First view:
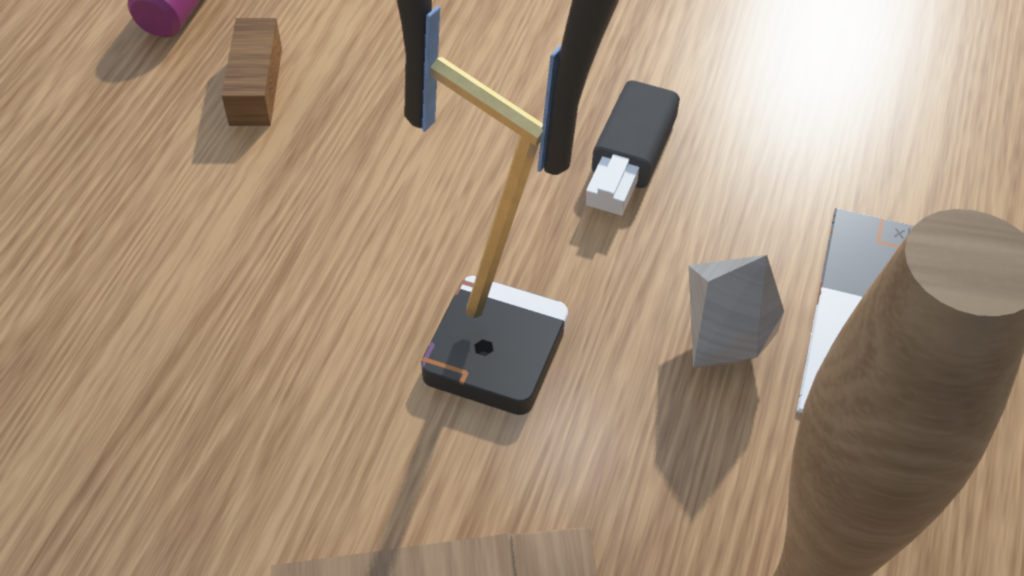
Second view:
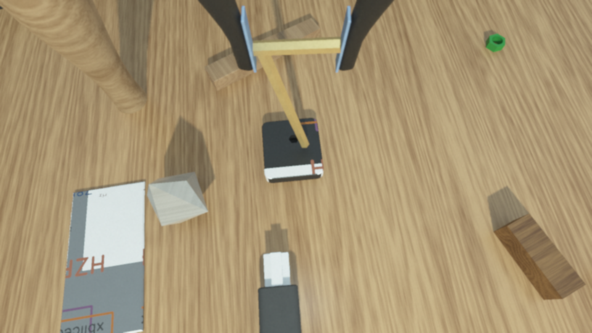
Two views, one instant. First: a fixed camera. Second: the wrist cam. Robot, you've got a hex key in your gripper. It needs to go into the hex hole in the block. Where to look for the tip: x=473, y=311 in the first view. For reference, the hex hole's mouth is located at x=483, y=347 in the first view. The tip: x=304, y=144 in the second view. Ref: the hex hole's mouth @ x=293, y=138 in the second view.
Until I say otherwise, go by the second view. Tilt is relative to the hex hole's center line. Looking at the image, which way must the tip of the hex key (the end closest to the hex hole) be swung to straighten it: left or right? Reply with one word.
left
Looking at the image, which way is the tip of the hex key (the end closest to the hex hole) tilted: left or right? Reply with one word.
right
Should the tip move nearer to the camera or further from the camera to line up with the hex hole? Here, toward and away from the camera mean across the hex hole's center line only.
further
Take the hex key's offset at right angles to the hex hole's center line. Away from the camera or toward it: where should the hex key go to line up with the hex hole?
Away from it
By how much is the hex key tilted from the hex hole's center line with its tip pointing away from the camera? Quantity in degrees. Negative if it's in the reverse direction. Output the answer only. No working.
0.8
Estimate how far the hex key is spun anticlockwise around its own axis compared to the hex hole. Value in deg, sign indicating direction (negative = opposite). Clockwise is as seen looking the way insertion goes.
-13.4
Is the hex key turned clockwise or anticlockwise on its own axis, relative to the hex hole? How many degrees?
clockwise, 13.4 deg
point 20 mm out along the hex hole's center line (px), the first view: x=483, y=303
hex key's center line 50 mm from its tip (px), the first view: x=509, y=200
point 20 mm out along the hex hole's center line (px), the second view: x=292, y=120
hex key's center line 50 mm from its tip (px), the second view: x=280, y=91
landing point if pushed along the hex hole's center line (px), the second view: x=304, y=148
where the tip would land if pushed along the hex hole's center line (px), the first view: x=474, y=323
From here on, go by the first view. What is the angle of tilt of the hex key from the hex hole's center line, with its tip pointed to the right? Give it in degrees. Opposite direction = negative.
-10.5
